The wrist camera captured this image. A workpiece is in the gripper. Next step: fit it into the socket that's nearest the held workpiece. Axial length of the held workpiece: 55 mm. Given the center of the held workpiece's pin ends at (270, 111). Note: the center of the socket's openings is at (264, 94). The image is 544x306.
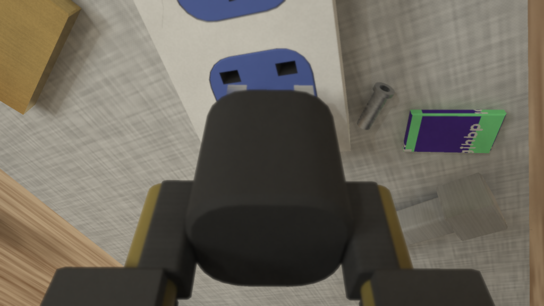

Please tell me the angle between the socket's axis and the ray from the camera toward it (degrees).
33.3

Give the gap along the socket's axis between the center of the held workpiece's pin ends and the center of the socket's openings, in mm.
13

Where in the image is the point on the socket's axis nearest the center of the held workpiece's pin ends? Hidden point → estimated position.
(258, 113)

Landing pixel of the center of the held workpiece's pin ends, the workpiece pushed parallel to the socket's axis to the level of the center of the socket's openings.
(274, 91)

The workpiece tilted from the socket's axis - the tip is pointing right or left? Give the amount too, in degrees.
8.5 degrees left

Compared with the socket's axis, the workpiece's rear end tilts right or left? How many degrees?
8.5 degrees right

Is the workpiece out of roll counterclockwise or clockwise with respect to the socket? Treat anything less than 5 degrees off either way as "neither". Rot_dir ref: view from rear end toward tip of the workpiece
clockwise

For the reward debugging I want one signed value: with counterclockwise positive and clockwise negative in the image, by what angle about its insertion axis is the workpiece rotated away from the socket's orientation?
-14.5°

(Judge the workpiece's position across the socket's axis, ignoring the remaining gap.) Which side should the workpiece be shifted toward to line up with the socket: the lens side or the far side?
the far side

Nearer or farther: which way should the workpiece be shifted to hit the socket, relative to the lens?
Farther
